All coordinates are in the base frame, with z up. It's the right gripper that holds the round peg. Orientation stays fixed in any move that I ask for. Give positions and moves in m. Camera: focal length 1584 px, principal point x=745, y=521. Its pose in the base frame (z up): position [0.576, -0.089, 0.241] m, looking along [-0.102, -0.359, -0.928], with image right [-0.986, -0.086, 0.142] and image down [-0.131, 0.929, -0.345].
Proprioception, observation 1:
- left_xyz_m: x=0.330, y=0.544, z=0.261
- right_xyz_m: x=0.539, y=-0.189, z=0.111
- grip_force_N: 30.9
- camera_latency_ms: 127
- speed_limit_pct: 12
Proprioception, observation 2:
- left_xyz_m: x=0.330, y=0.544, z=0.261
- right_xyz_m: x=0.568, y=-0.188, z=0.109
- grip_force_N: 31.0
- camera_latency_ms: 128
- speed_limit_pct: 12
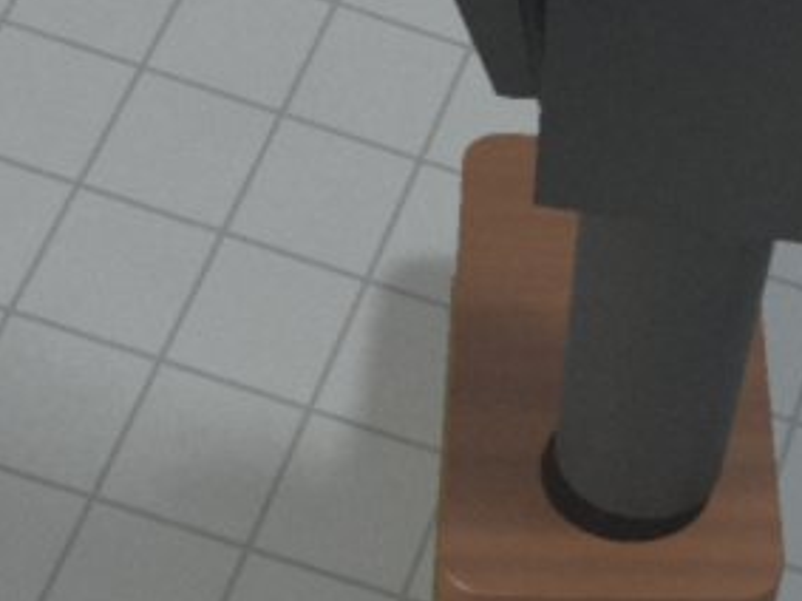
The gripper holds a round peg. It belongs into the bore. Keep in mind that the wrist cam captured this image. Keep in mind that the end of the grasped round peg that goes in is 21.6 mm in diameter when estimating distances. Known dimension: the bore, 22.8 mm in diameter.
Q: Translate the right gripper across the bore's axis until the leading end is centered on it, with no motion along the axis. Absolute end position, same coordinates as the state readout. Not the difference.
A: x=0.569, y=-0.188, z=0.109
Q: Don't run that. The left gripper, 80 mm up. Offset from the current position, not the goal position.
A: x=0.000, y=0.000, z=0.080
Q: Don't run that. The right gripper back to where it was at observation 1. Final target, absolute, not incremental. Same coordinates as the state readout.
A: x=0.539, y=-0.189, z=0.111
